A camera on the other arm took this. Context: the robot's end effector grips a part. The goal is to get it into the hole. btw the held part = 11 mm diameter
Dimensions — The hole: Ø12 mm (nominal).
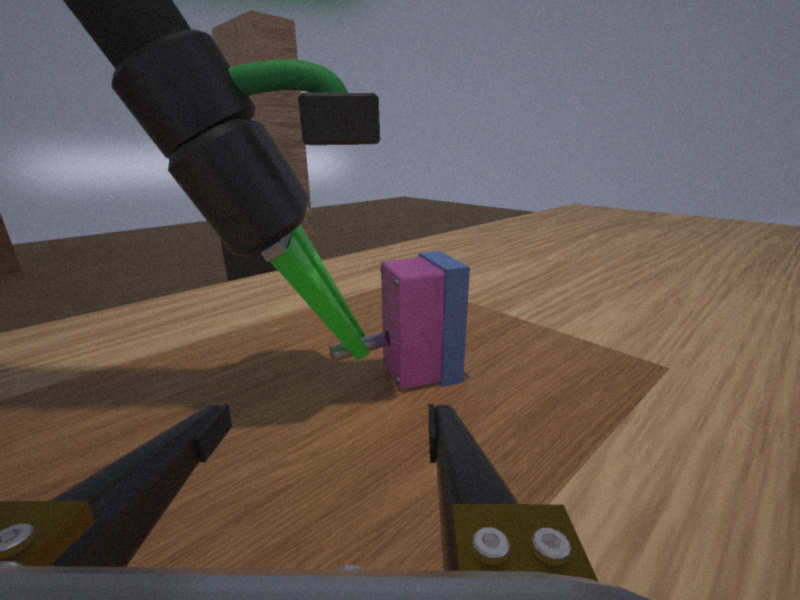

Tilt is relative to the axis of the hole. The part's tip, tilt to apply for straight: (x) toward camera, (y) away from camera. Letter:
x

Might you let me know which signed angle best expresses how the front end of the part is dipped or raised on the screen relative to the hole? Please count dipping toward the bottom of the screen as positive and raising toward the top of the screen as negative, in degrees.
-6°

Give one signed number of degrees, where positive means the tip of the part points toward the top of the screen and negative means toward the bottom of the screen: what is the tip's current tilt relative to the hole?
6
